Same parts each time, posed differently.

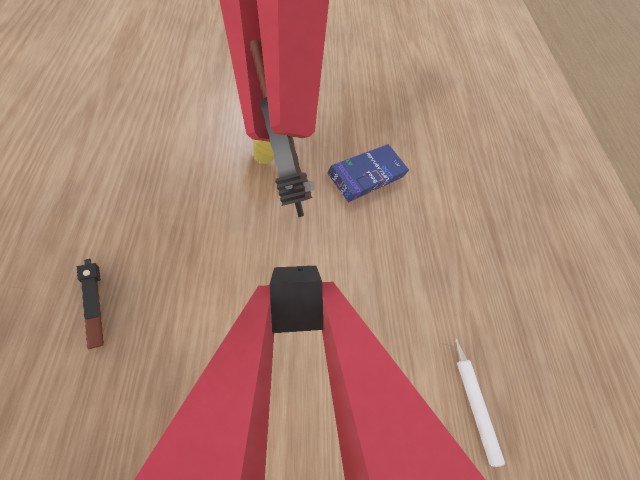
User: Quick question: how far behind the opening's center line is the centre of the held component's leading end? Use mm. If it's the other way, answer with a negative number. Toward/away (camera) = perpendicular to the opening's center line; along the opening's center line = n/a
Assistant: -0.5
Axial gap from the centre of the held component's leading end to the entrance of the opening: 19.2 mm

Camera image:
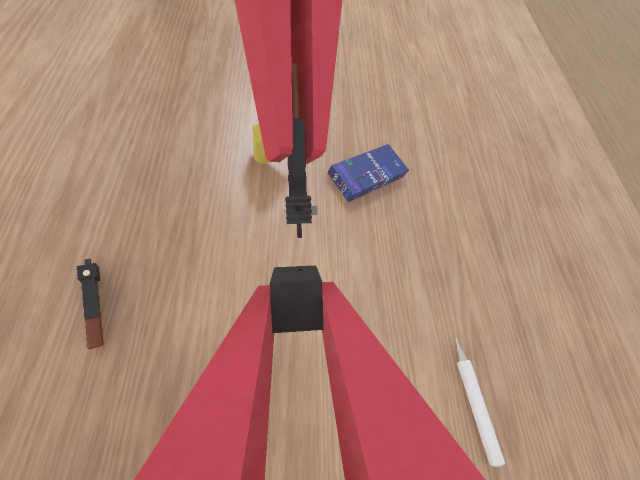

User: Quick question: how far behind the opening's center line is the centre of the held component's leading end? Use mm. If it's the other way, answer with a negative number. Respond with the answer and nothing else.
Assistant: -0.1
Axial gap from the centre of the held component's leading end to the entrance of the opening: 11.7 mm

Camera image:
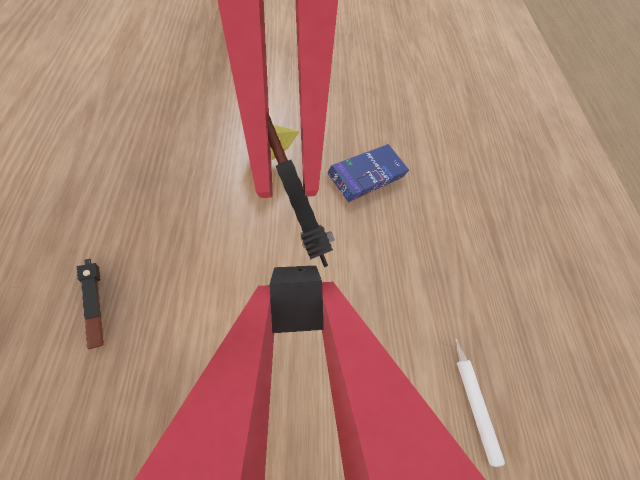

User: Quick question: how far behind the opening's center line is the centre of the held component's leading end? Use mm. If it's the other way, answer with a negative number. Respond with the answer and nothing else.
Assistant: 2.6
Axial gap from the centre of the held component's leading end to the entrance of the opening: 0.5 mm

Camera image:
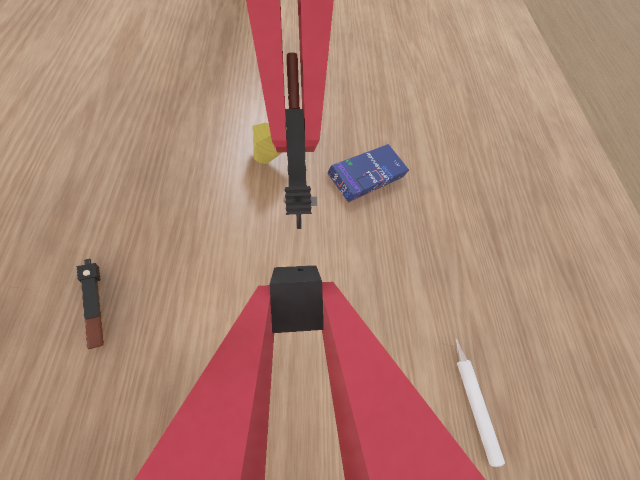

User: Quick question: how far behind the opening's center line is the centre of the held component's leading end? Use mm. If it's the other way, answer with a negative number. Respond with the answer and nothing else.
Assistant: 0.0
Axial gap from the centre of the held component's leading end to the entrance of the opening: 14.9 mm

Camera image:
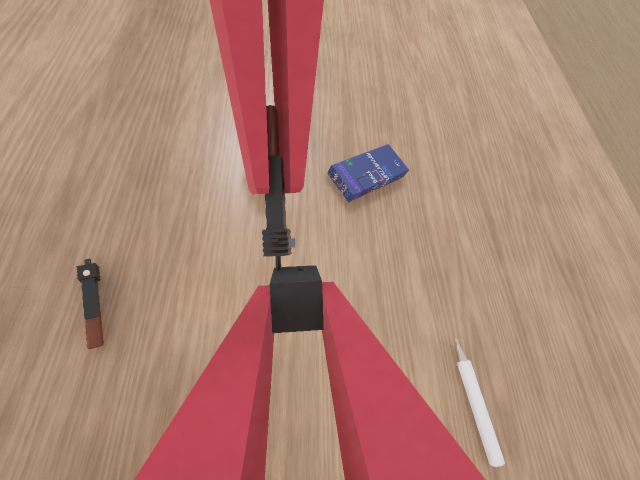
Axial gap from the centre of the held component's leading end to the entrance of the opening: 0.3 mm

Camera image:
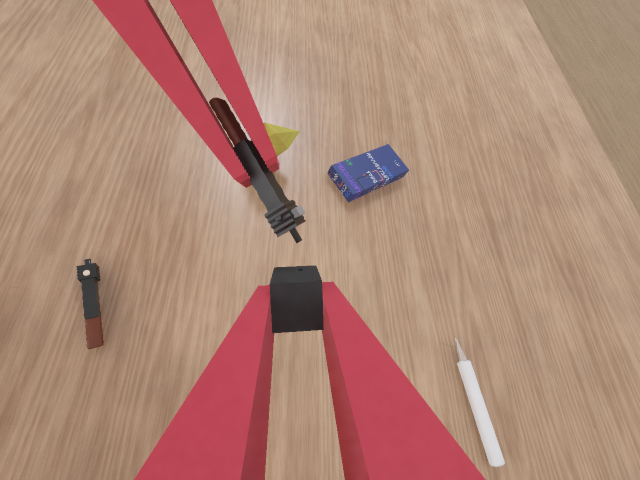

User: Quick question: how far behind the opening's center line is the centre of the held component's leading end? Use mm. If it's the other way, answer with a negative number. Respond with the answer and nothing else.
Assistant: 1.3
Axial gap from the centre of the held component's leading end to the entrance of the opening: 10.0 mm

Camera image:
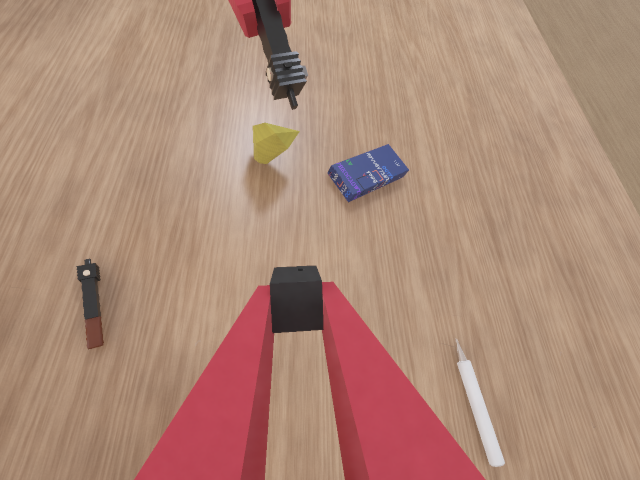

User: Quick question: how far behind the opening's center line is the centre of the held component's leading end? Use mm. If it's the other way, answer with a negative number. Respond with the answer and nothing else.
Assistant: -7.0
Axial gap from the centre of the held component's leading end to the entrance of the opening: 54.2 mm

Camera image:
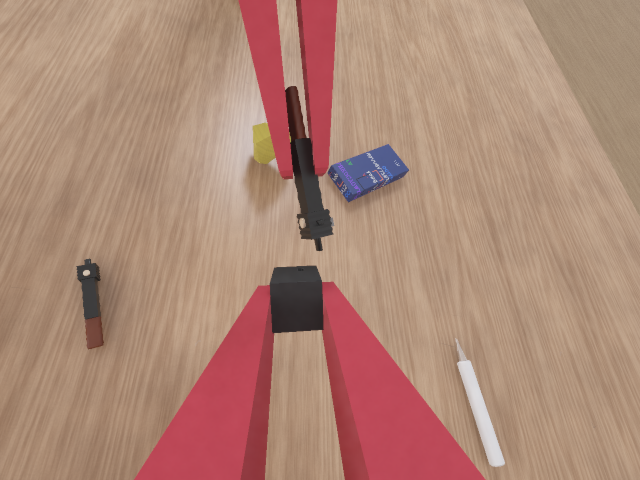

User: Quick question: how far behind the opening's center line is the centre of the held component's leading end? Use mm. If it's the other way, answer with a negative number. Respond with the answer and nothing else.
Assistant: 3.3
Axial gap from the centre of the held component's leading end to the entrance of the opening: 6.2 mm
